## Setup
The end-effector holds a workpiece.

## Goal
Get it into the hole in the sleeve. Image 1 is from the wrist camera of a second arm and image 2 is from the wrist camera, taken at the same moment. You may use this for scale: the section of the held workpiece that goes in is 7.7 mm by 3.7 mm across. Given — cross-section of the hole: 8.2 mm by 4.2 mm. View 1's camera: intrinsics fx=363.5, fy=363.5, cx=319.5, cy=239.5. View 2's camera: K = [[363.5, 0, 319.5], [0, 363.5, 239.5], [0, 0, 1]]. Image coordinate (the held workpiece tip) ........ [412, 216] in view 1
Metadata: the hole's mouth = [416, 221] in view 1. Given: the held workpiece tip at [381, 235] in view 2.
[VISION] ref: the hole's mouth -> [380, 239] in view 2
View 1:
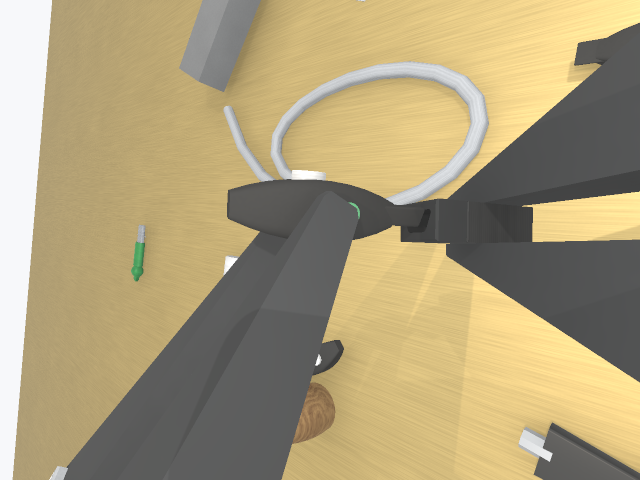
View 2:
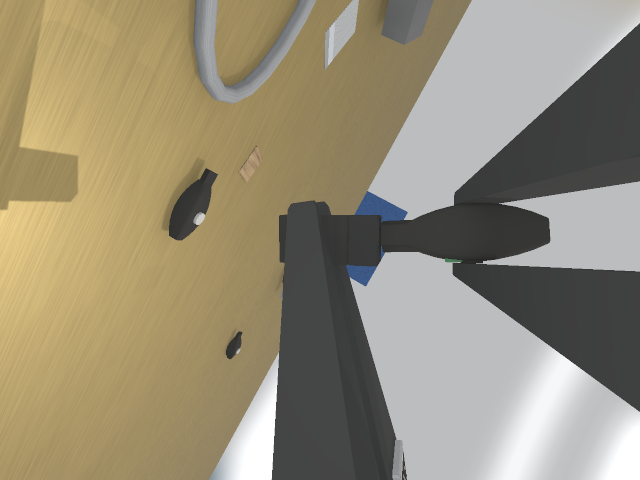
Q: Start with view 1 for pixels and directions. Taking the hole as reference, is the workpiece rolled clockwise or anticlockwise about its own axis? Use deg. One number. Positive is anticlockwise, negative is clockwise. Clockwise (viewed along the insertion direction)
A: -10
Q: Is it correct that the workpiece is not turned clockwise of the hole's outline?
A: No
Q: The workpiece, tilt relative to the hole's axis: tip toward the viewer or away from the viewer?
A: toward
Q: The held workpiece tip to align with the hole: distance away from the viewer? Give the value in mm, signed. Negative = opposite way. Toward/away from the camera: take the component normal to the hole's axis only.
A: -1.0
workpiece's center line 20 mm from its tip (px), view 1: [314, 209]
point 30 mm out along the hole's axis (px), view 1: [262, 211]
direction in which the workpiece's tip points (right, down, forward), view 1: [0.95, 0.04, 0.32]
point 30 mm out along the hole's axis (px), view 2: [520, 243]
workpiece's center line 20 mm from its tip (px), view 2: [471, 233]
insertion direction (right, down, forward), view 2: [-0.97, -0.02, 0.25]
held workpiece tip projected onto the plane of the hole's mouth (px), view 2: [380, 235]
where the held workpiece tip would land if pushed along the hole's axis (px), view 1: [414, 216]
